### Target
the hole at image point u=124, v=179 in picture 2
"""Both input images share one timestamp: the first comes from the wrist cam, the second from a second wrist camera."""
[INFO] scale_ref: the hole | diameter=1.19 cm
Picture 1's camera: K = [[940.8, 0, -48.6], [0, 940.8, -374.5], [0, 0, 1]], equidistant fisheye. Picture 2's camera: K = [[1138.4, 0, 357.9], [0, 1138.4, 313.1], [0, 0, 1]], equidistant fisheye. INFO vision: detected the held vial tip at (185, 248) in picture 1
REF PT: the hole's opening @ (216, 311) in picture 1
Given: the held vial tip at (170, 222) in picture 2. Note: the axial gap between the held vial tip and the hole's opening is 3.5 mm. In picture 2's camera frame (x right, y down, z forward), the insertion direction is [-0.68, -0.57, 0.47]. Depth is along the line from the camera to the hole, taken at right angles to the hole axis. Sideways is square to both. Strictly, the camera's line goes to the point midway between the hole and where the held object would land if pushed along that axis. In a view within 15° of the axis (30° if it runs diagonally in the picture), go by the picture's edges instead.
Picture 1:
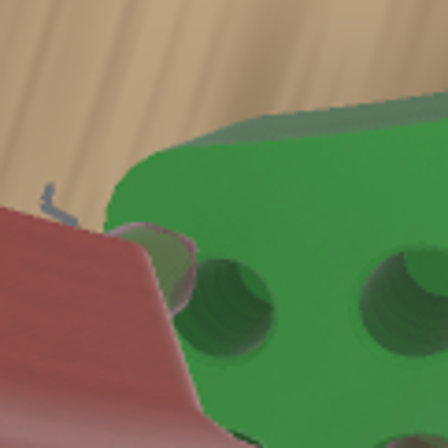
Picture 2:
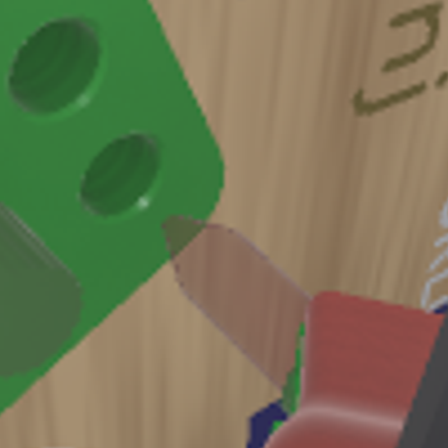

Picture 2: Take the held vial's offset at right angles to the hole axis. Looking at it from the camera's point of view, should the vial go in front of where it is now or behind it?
front
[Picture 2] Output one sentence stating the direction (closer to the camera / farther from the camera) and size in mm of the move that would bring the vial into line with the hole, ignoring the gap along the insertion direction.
Move it 8.4 mm closer to the camera.
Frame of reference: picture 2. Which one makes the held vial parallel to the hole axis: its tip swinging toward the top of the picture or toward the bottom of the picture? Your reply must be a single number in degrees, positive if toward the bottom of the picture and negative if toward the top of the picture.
2.1
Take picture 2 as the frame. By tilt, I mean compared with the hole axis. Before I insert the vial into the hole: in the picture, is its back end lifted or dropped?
Dropped
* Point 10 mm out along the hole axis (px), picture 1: (172, 342)
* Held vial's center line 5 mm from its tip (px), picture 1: (164, 261)
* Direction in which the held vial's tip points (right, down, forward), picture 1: [0.61, 0.31, 0.73]
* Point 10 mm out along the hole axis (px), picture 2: (171, 220)
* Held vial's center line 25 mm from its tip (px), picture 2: (290, 338)
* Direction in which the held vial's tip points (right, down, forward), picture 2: [-0.65, -0.59, 0.47]
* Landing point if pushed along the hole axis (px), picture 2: (154, 208)
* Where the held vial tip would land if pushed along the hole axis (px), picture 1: (200, 240)
